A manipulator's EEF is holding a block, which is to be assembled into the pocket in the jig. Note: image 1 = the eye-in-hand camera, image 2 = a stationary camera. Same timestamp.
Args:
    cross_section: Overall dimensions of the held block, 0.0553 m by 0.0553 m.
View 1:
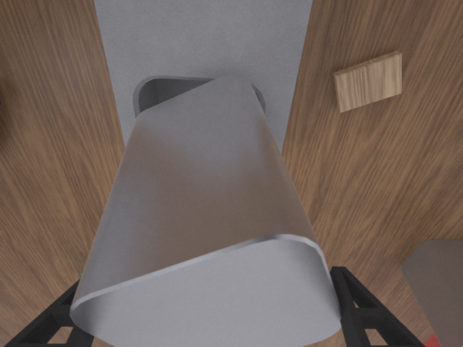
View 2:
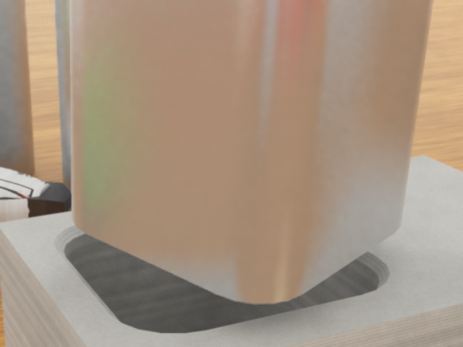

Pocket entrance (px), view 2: (216, 253)
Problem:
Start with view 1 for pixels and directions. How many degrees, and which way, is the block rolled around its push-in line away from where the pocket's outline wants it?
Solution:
25° counterclockwise.
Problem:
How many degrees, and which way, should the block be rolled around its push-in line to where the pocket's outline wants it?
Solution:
25° clockwise.
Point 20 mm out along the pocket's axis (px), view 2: (216, 165)
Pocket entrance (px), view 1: (200, 138)
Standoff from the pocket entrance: 10 mm
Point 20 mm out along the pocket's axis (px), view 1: (196, 162)
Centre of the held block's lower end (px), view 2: (239, 218)
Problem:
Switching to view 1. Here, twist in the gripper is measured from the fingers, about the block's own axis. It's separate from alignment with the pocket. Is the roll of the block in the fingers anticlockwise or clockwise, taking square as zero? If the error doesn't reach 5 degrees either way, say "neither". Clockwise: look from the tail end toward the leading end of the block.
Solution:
Anticlockwise
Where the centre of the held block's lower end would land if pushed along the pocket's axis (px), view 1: (211, 134)
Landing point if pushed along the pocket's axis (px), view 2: (238, 261)
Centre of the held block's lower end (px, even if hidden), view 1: (210, 145)
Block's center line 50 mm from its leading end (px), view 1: (217, 227)
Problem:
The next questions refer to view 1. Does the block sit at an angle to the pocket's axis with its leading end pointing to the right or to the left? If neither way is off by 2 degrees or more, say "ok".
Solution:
Left
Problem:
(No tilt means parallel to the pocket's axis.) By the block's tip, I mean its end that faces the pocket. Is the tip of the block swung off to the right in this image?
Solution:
No.
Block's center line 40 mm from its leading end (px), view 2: (251, 32)
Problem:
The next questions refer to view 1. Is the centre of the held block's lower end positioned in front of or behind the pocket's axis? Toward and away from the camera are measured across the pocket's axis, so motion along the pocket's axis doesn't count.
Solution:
In front
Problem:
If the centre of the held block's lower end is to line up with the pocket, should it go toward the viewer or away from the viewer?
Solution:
Away
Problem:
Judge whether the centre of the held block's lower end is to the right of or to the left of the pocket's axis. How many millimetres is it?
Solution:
Right, 5 mm
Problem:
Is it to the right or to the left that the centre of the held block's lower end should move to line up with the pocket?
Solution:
Left
